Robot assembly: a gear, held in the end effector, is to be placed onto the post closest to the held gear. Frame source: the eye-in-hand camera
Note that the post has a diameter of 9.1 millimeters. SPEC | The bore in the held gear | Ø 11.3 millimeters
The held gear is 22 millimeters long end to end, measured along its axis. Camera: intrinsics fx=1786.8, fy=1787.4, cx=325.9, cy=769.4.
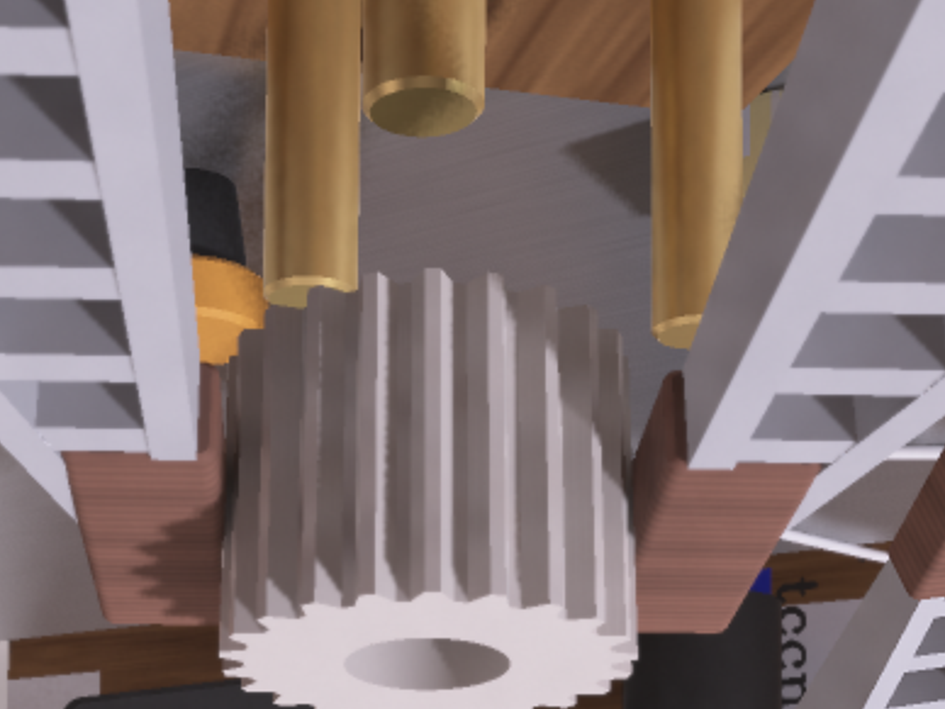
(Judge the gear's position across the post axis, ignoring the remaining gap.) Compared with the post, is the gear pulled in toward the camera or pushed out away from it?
Pulled in

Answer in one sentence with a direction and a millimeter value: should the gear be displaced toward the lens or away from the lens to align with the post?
It should be displaced 4 mm away from the lens.

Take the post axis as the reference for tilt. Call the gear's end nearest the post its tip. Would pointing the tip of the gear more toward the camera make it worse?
No

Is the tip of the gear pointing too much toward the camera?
No
